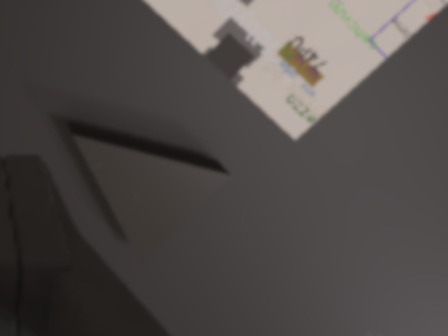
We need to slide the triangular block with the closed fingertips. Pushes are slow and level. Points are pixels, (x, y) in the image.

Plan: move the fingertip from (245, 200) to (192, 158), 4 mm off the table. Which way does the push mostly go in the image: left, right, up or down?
left

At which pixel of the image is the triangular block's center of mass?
(144, 184)

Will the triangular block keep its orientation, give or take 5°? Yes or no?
No
